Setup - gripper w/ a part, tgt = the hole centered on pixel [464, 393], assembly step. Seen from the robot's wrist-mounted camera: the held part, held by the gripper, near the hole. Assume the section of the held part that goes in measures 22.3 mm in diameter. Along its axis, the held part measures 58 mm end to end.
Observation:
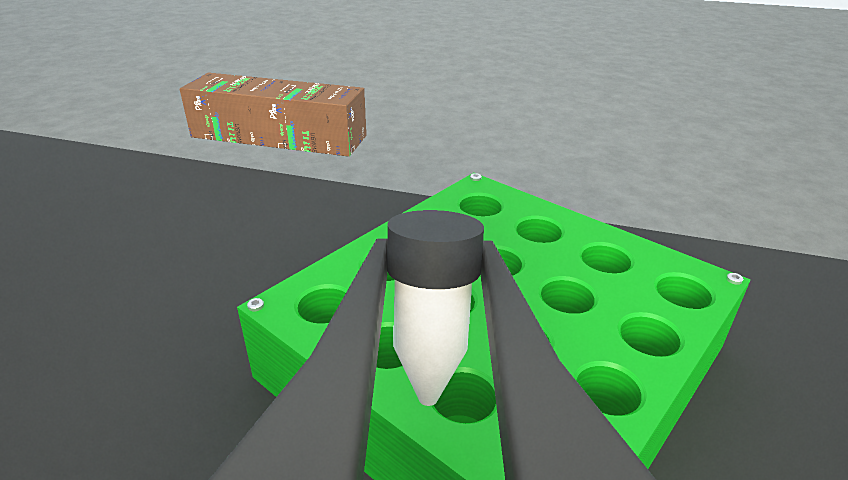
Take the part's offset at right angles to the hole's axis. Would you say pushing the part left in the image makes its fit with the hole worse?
Yes
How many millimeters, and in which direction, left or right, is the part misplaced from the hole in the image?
12 mm, left
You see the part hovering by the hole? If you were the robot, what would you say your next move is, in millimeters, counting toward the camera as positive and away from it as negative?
-18 mm
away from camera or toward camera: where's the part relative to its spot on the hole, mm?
toward camera, 18 mm
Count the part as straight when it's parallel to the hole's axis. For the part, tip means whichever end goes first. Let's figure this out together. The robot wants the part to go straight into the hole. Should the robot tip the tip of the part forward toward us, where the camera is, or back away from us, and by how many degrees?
Back away from us, 13 degrees.
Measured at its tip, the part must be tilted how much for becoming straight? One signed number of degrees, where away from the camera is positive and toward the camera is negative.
+13°
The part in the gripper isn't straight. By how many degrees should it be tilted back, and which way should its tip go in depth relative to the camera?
13°, tip away from the camera
